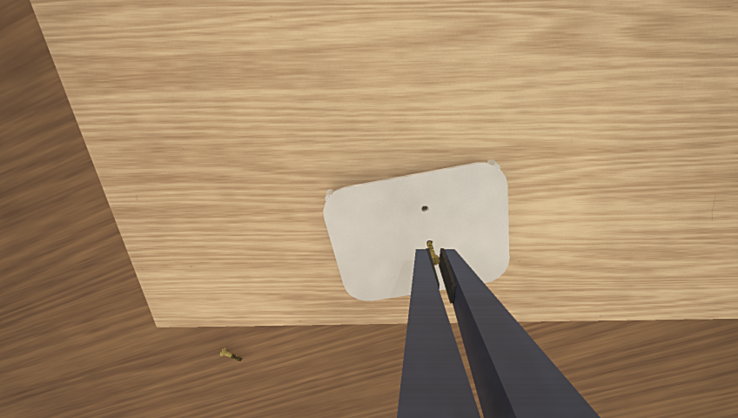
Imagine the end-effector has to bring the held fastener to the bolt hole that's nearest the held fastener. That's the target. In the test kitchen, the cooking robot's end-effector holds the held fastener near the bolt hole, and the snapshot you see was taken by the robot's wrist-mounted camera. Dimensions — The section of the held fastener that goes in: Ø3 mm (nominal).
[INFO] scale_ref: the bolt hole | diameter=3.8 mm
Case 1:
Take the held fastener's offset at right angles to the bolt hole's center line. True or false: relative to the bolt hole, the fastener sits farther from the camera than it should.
False

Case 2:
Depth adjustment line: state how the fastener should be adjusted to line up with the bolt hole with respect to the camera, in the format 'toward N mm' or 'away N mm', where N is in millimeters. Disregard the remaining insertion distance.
away 7.9 mm

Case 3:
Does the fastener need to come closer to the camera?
No.
